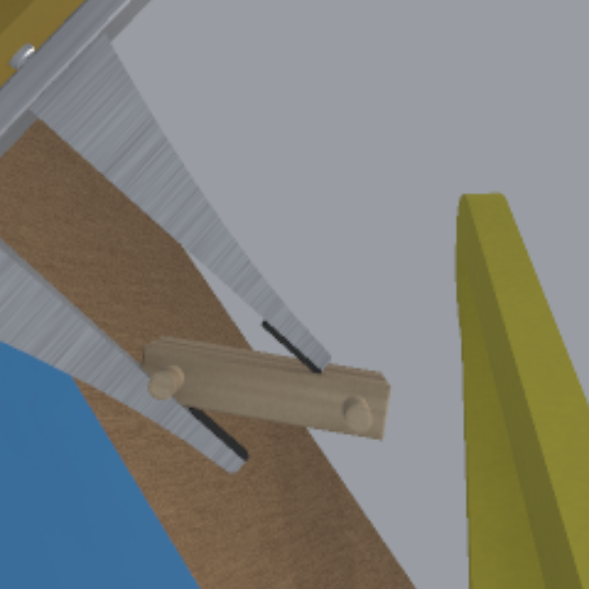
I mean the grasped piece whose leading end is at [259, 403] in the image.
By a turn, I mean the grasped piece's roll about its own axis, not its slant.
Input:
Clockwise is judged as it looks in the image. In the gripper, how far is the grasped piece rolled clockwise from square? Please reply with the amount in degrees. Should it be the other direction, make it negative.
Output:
-32
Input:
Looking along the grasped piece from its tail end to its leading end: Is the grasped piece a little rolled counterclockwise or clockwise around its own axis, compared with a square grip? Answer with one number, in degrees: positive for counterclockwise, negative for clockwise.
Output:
-32
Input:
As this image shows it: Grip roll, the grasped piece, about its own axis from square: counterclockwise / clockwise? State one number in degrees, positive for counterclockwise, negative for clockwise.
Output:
32
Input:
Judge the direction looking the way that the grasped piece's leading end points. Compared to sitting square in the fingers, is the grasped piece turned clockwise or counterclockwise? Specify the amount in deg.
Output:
clockwise, 32°
